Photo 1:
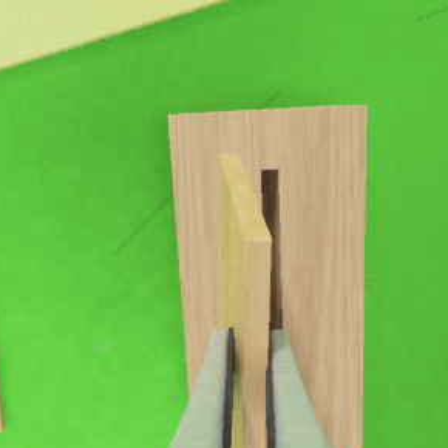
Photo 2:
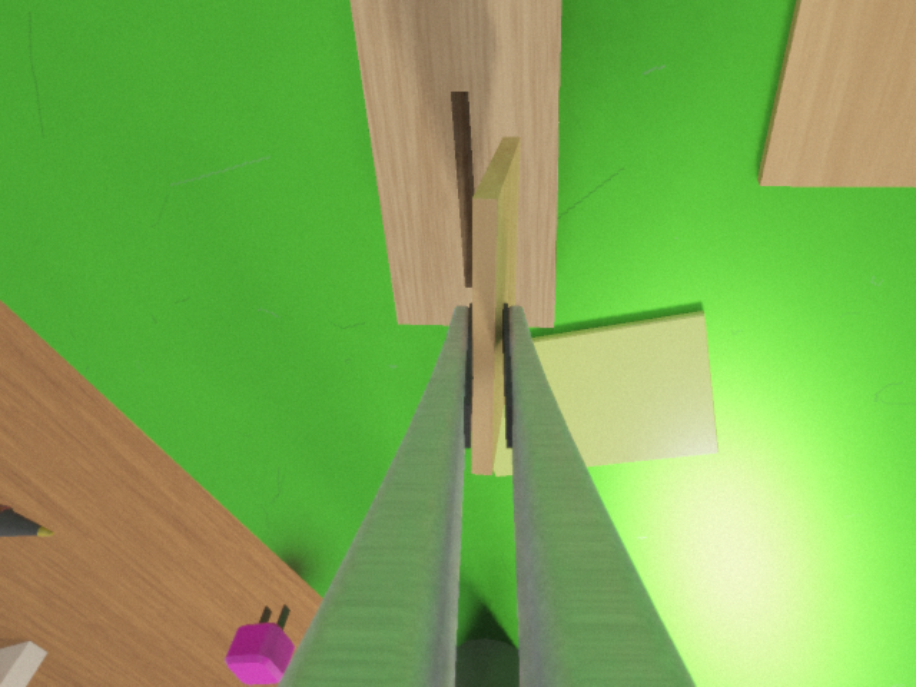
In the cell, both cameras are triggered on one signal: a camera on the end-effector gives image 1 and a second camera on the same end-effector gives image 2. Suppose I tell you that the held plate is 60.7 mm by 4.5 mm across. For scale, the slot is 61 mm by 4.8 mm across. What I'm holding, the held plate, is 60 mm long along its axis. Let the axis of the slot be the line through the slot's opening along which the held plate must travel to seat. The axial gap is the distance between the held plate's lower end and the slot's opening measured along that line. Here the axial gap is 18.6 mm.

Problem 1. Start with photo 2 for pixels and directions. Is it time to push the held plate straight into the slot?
Not yet. Tilt the held plate's rear end 3° right and 9° to the far side, pivoting on its leading end. Turn it 2° counterclockwise, as seen from its rear end. Move the held plate 14.8 mm left and 3.4 mm to the near side. Then guide it straight in.
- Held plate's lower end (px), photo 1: [228, 274]
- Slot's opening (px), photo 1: [273, 280]
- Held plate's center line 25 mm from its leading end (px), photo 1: [237, 316]
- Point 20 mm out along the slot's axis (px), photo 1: [282, 298]
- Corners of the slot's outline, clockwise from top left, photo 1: [260, 169], [278, 168], [284, 380], [268, 382]
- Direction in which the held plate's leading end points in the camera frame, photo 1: [-0.08, -0.50, 0.86]
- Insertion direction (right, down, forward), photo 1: [-0.07, -0.35, 0.93]
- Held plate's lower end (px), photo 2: [508, 251]
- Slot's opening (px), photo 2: [466, 198]
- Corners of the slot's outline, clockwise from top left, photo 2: [450, 91], [468, 91], [479, 288], [464, 287]
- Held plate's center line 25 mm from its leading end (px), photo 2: [499, 285]
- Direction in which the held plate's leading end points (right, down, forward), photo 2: [0.13, -0.46, 0.88]
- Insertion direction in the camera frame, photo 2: [0.12, -0.60, 0.79]
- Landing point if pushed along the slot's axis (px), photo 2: [513, 220]
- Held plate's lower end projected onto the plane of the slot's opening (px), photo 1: [223, 259]
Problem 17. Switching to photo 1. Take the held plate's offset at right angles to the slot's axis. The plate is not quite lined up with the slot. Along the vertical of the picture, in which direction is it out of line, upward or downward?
Upward
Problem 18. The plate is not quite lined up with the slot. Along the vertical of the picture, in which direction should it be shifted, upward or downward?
Downward
